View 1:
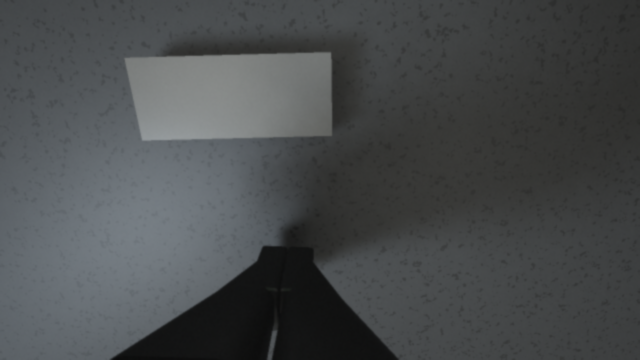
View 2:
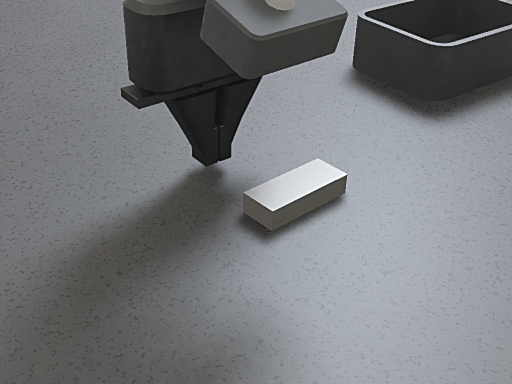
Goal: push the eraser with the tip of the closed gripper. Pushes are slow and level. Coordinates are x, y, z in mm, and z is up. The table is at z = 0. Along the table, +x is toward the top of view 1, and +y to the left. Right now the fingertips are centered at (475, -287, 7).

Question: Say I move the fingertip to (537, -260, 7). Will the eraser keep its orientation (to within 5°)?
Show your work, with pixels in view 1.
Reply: The push goes from (287, 264) to (195, 97).
In view 1, it goes mostly up.
The center of mass is at (238, 98).
The push's line passes left of the center of mass.
Pushing up, left of the center of mass, turns it clockwise.
Answer: No.

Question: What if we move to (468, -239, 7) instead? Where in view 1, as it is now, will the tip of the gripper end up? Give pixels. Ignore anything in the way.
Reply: (166, 280)

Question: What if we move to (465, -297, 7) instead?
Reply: (312, 287)
